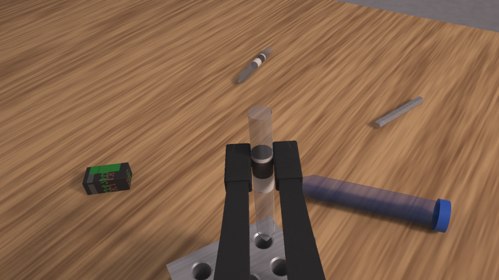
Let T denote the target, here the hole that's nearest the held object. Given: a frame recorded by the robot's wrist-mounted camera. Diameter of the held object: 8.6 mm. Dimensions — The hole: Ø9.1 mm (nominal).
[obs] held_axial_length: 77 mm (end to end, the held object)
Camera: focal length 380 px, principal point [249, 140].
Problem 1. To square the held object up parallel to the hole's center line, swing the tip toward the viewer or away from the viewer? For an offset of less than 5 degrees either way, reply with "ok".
ok
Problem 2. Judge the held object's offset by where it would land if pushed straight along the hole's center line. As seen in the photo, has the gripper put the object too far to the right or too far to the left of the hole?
It has put it too far to the right.
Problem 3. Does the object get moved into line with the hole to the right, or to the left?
left
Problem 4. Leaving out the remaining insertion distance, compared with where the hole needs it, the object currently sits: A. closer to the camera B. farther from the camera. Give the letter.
A
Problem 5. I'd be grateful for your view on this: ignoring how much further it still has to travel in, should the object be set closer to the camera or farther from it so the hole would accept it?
farther
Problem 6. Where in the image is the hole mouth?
[263, 240]
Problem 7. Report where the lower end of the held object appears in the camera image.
[266, 239]
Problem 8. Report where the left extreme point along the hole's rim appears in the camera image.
[254, 240]
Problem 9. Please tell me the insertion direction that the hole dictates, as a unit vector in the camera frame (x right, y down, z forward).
[0.06, 0.76, 0.65]
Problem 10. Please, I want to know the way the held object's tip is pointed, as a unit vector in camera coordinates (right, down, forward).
[0.06, 0.76, 0.65]
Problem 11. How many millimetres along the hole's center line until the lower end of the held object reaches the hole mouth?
5.9 mm
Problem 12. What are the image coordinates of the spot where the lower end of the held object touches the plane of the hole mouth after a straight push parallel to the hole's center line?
[266, 246]
